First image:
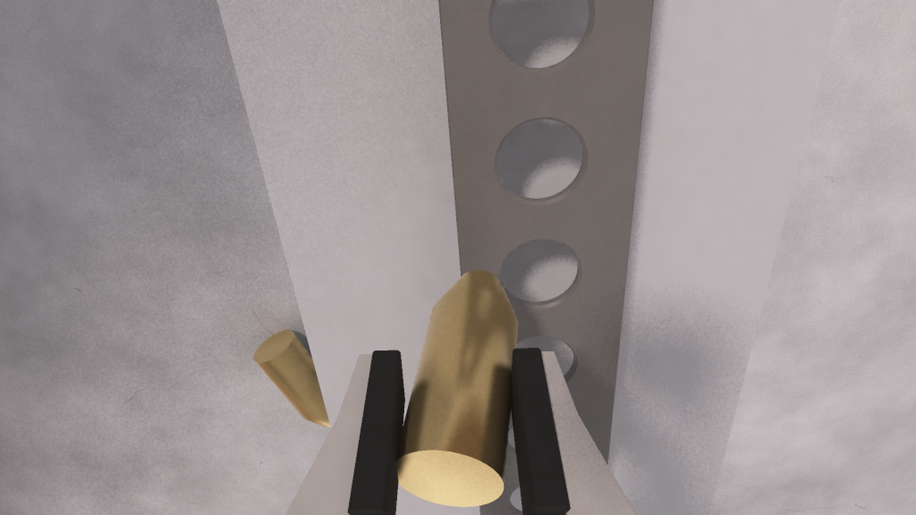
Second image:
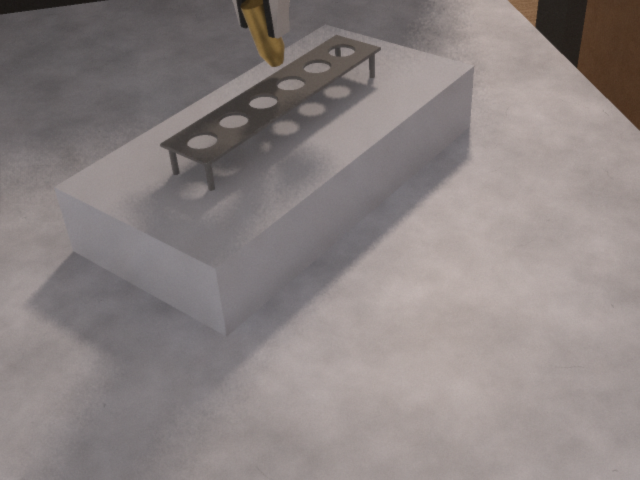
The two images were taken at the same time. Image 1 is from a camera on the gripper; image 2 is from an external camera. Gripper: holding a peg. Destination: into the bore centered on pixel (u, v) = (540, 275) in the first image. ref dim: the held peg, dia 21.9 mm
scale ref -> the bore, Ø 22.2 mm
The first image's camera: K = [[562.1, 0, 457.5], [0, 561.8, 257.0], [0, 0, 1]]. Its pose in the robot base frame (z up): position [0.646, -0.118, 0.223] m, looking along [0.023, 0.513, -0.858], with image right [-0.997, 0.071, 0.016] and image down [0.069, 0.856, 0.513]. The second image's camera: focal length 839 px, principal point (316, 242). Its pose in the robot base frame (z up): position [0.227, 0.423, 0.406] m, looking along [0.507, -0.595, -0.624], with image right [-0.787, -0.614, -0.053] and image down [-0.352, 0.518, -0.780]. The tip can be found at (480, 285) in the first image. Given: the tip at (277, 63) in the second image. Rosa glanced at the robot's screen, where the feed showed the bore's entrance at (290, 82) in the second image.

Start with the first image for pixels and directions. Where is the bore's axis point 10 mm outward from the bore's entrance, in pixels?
(545, 295)
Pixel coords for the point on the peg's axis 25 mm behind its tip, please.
(467, 360)
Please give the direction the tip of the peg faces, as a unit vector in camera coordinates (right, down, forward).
[0.15, -0.66, 0.74]
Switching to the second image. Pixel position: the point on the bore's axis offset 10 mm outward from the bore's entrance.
(289, 71)
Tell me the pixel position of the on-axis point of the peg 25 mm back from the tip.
(266, 35)
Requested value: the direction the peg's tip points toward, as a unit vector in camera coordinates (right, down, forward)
[0.30, 0.73, 0.62]
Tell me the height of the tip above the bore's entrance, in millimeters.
10
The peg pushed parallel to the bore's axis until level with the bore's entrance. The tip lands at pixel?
(278, 74)
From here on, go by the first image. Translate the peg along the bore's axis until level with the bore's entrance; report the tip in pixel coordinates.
(478, 264)
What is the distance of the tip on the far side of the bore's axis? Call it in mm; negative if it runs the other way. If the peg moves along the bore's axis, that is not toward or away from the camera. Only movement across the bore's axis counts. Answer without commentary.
-7
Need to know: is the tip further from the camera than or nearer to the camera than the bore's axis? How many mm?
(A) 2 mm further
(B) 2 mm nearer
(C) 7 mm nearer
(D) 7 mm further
C
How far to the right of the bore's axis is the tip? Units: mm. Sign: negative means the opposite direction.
-17
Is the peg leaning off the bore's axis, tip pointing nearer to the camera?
yes
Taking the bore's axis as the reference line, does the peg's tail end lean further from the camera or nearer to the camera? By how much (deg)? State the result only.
9 deg further
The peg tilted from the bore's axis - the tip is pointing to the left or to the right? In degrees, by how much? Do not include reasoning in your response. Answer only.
11 deg right
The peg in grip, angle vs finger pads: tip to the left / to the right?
right
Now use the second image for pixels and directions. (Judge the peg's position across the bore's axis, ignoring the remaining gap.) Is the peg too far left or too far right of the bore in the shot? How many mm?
Left, 10 mm
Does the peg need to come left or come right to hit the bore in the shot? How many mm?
Right, 10 mm
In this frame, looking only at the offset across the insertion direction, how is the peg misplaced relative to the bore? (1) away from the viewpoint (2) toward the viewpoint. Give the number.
1
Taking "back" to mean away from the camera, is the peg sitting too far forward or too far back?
too far back
